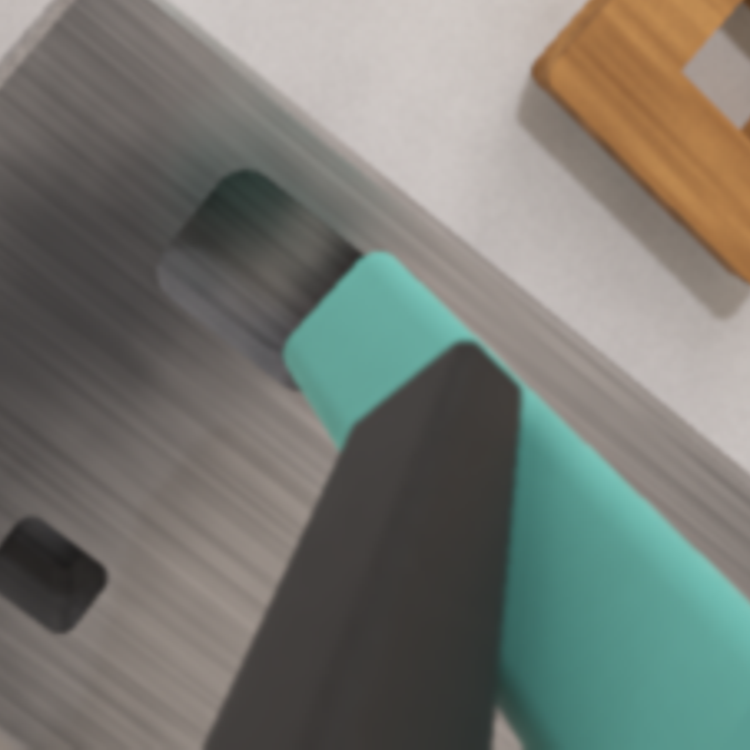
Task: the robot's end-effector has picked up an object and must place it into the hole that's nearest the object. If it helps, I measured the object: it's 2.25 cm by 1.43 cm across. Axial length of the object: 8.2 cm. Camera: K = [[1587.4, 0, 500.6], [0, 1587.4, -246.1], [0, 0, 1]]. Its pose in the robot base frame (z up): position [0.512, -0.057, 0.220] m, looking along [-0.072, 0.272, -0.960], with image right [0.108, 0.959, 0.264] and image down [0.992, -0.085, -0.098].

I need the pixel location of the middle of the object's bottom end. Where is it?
[403, 373]

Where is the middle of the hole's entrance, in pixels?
[274, 280]

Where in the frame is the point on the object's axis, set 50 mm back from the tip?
[597, 608]

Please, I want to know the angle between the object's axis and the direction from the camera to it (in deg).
24°

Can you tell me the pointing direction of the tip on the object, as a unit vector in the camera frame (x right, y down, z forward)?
[-0.32, 0.05, 0.94]

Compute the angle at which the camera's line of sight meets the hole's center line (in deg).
14°

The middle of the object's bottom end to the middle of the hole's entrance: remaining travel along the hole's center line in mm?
Unclear from nearly end-on: about 22 to 44 mm. A look from the side would help.

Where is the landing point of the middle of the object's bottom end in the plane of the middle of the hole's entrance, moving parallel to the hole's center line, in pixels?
[340, 287]

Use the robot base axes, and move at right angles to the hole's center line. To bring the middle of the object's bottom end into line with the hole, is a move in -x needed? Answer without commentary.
yes

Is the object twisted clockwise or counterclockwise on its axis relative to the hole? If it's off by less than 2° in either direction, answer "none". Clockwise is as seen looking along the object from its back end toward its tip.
clockwise

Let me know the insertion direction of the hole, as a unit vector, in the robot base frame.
[0.00, 0.00, -1.00]

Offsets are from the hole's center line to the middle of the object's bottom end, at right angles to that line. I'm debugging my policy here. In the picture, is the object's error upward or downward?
Downward

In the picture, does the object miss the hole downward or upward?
It misses downward in the picture.

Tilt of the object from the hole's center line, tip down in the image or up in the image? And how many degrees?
up, 3°

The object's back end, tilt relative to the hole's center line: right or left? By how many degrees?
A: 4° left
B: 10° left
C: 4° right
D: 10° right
C

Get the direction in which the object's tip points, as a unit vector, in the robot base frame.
[-0.06, -0.06, -1.00]

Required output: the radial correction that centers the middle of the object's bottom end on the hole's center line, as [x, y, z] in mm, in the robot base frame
[-2.1, -7.7, 0.0]
